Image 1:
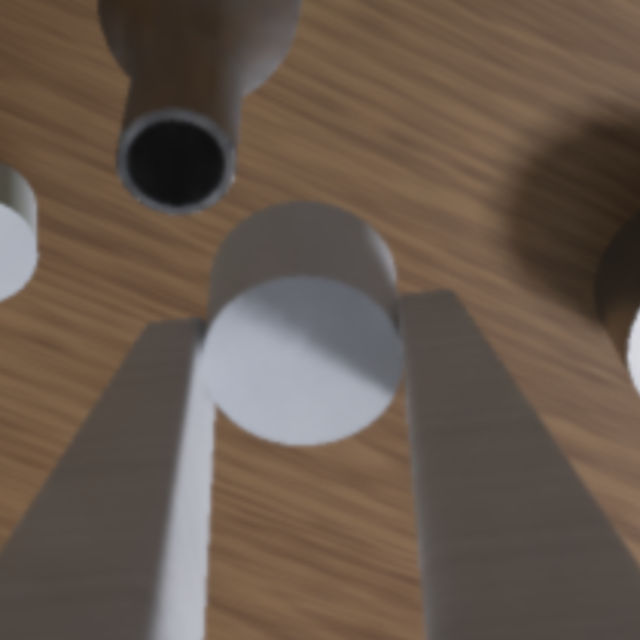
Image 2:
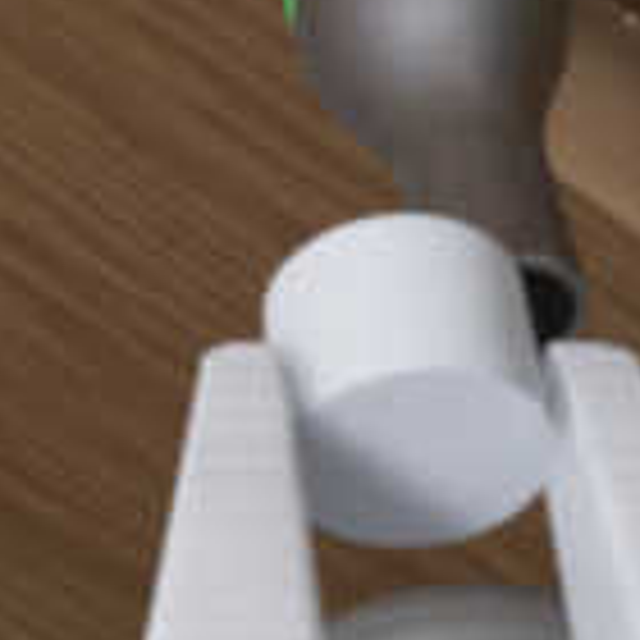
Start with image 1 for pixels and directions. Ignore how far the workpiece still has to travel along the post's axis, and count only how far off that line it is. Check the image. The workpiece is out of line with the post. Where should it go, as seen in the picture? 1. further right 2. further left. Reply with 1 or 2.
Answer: 2

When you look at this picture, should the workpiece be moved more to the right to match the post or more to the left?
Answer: left

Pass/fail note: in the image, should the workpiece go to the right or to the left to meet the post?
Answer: To the left

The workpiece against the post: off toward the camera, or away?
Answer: away

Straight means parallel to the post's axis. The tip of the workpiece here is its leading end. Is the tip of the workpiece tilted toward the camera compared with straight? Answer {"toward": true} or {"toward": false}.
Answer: {"toward": false}

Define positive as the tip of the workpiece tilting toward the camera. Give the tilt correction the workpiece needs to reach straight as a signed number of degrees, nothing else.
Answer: 3.5
